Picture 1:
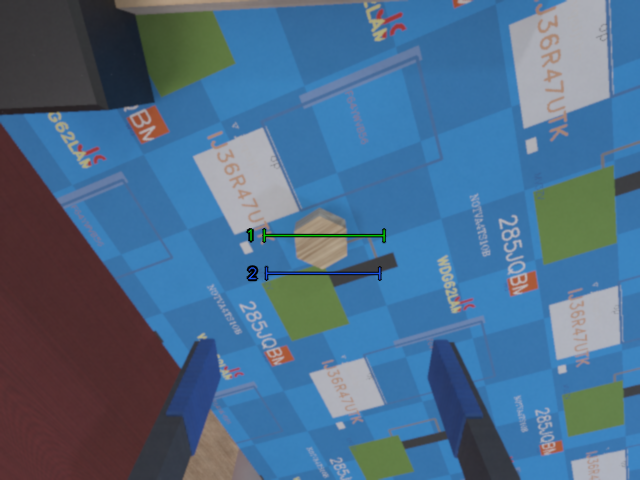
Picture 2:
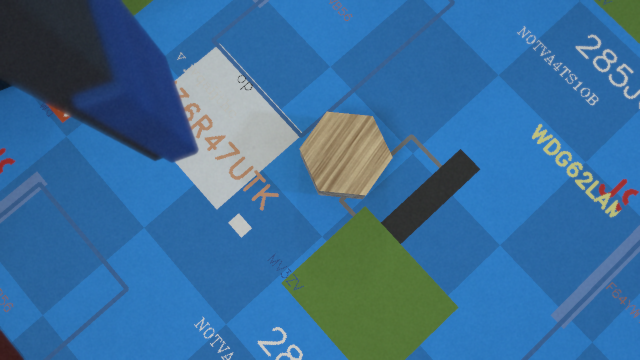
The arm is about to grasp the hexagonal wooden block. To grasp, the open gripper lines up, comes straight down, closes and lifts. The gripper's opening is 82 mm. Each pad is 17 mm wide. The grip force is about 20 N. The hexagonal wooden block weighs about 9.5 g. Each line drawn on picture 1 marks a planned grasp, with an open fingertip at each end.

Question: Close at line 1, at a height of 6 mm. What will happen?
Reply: It's held firmly, and lifts cleanly.

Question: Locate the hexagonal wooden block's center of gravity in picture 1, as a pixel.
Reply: (321, 238)
